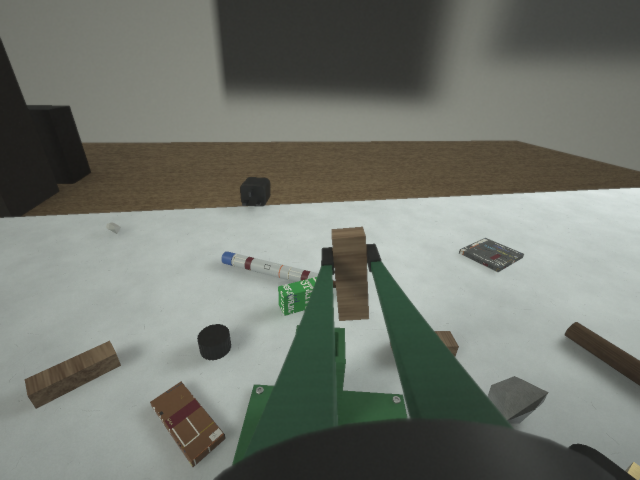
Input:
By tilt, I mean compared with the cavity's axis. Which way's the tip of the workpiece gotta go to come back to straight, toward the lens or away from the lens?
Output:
Away

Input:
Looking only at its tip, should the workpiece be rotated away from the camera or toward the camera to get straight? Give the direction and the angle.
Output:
Away from the camera, 4.5°

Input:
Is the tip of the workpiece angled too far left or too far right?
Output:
Too far right

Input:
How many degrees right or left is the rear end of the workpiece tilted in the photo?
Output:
8.1° left.

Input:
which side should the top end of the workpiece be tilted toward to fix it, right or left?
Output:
right

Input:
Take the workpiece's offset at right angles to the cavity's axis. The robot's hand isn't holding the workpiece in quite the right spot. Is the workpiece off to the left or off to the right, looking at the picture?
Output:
It's off to the right.

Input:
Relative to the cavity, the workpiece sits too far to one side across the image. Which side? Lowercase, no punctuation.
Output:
right

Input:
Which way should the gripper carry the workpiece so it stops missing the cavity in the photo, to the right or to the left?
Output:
It should carry it to the left.

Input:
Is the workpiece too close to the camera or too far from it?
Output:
Too far
